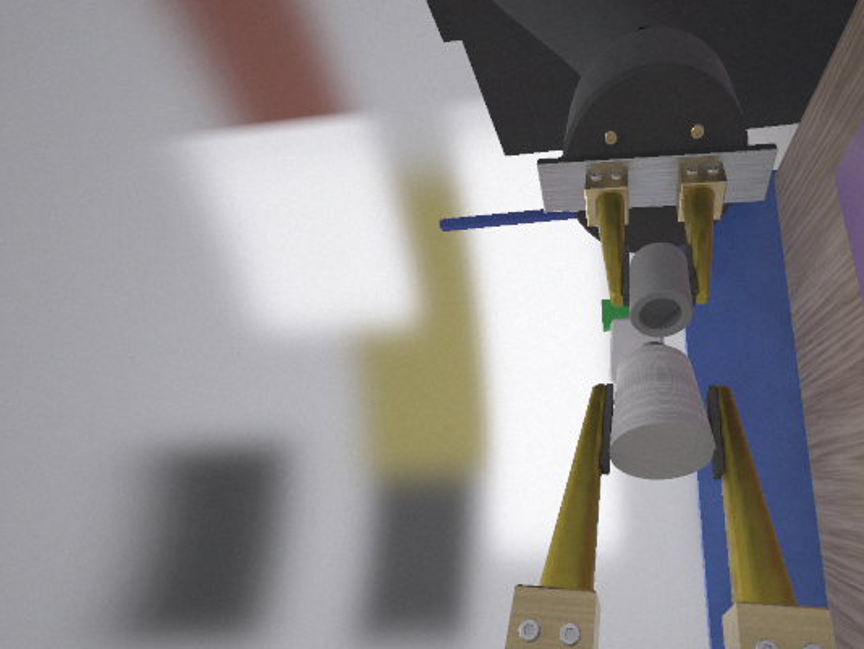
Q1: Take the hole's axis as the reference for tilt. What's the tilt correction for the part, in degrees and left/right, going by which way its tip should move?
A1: 2.2° right
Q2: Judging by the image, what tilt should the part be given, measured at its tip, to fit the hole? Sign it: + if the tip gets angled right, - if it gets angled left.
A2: 2.2°
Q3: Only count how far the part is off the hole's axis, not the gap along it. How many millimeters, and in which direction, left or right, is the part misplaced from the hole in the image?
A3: 3.2 mm, left
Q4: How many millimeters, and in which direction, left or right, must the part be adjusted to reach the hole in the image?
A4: 3.2 mm, right
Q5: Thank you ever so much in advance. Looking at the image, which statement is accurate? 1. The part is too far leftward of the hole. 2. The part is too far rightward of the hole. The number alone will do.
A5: 1
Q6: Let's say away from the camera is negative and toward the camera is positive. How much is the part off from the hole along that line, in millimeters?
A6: -5.9 mm
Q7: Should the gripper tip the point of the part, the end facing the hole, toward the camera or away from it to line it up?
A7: Toward the camera
